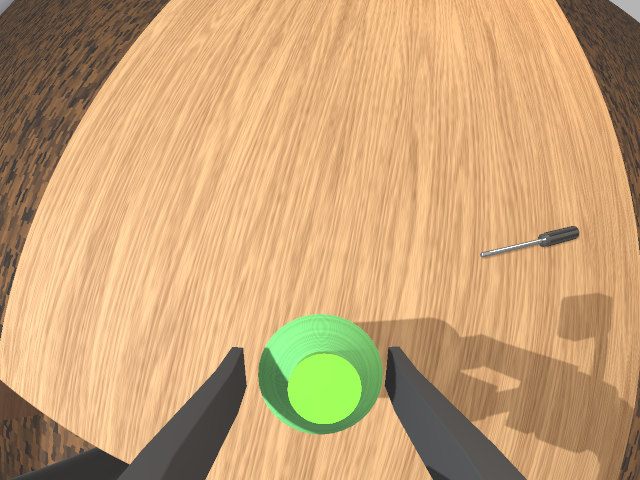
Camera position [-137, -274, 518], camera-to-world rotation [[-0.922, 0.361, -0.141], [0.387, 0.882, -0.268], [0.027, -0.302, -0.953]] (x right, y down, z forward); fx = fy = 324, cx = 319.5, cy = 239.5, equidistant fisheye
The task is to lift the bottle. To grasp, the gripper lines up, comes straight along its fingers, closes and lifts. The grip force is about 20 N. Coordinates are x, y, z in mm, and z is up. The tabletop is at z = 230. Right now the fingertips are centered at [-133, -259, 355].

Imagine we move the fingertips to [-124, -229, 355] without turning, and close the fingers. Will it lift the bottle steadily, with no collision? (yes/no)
no

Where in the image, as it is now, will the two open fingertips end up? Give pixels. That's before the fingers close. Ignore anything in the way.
[249, 426] and [391, 424]

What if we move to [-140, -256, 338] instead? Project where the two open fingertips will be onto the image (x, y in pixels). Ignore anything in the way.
[264, 365] and [392, 363]

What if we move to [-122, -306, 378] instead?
[179, 280] and [333, 283]

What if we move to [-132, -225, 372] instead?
[263, 437] and [418, 431]

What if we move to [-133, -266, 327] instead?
[248, 353] and [370, 353]
